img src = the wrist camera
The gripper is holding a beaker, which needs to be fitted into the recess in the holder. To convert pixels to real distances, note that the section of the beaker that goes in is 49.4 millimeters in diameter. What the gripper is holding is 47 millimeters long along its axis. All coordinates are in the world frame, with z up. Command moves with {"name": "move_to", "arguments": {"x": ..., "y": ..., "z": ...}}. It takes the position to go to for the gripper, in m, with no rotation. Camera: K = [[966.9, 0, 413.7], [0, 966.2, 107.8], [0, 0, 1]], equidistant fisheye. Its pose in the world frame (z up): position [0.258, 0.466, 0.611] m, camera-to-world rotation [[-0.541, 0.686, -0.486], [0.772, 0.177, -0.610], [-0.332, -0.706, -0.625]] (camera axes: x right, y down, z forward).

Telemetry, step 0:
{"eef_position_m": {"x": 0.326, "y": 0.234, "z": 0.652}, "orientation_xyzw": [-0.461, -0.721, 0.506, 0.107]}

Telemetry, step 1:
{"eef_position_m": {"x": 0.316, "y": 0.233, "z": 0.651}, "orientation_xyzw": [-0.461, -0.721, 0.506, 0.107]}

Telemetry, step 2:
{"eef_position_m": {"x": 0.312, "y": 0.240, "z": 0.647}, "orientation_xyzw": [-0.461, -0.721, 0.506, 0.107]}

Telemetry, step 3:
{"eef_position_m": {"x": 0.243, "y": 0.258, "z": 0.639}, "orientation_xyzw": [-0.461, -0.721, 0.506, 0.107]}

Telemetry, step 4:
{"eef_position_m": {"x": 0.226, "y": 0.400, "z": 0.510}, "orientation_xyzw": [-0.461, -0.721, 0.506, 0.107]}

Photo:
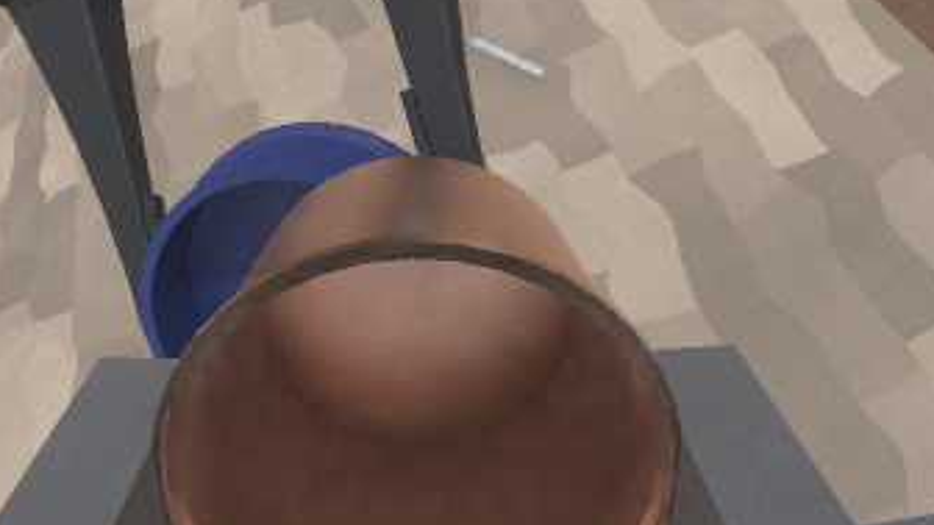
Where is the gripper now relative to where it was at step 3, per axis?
{"x": -0.017, "y": 0.142, "z": -0.129}
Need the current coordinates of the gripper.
{"x": 0.226, "y": 0.400, "z": 0.510}
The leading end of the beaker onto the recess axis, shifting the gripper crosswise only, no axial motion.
{"name": "move_to", "arguments": {"x": 0.242, "y": 0.380, "z": 0.508}}
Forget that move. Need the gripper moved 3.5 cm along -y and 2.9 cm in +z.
{"name": "move_to", "arguments": {"x": 0.226, "y": 0.365, "z": 0.539}}
